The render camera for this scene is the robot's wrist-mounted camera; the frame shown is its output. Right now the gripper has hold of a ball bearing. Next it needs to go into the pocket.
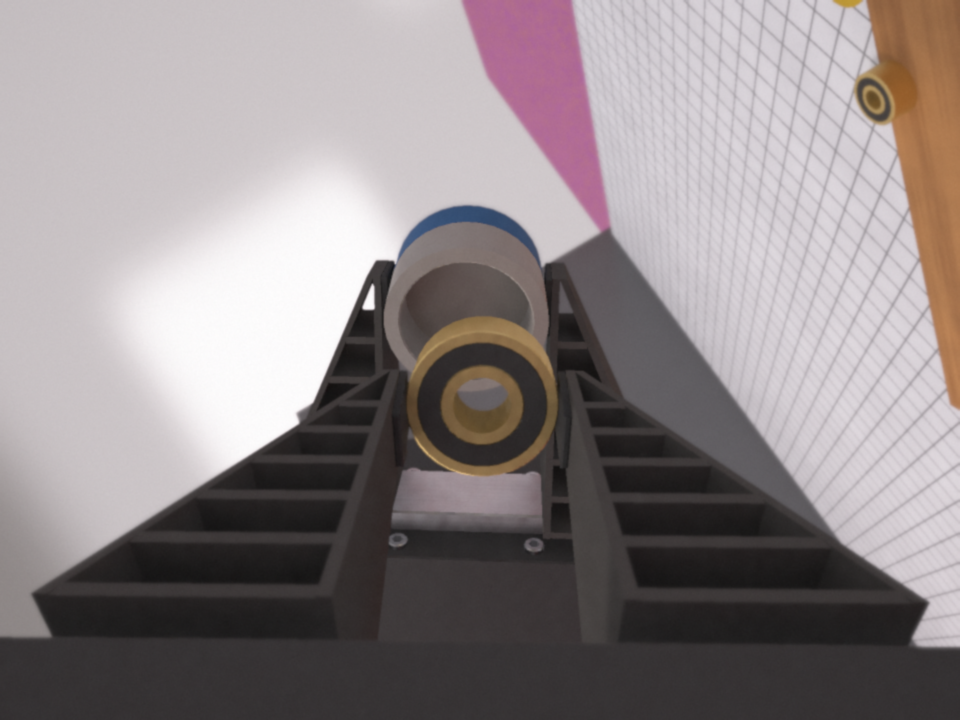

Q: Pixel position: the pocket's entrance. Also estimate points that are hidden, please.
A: (466, 323)
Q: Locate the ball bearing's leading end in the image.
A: (483, 385)
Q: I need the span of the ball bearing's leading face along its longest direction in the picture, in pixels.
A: 141 px
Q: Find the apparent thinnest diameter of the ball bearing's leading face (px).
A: 134 px
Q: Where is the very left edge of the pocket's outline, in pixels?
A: (399, 321)
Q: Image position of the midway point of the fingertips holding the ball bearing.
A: (482, 395)
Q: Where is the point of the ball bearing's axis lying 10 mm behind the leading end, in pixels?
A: (482, 401)
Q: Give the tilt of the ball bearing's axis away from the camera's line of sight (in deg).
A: 17°
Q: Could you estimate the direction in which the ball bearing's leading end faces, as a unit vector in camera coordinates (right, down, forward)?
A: [0.02, -0.26, 0.97]
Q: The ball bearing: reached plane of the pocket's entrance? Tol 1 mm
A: No
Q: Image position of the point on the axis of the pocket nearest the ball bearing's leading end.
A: (464, 366)
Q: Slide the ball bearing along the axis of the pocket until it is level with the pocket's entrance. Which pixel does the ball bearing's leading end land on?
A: (483, 341)
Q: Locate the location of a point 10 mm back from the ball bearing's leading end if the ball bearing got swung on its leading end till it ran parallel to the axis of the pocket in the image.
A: (482, 416)
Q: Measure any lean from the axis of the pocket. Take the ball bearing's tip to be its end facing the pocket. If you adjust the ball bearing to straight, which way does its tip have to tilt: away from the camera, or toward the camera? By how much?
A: Toward the camera, 17 degrees
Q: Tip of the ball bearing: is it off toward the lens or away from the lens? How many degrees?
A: Away from the lens, 17°
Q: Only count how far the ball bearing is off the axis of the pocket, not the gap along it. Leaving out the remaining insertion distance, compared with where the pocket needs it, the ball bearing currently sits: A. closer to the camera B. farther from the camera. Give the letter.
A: B
